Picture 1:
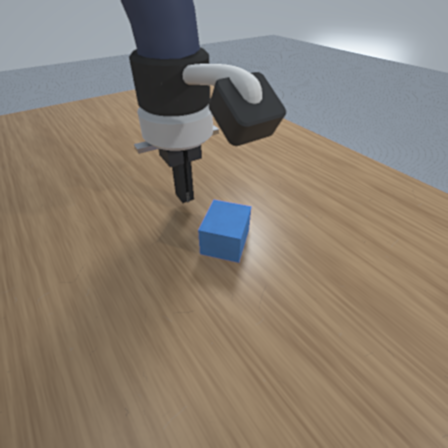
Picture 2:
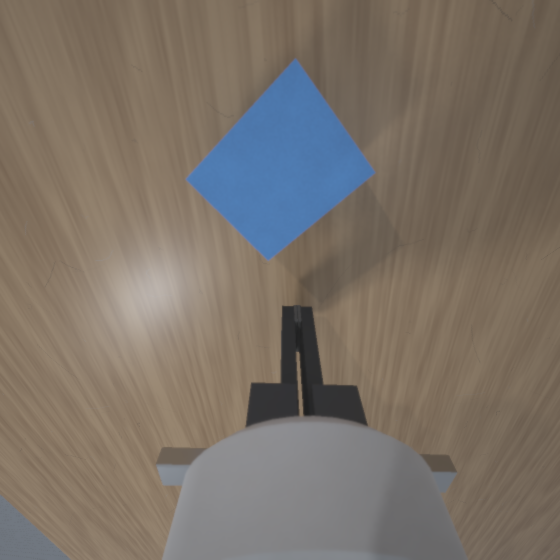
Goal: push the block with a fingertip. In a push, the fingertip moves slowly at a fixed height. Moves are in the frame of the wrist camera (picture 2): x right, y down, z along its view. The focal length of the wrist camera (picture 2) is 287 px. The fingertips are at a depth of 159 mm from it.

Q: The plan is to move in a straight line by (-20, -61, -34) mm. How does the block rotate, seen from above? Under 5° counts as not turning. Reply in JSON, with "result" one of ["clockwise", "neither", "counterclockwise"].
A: {"result": "clockwise"}

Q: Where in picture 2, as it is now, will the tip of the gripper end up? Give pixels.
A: (255, 191)

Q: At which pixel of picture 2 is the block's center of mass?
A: (280, 168)

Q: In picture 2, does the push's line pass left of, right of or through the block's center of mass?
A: Left of it
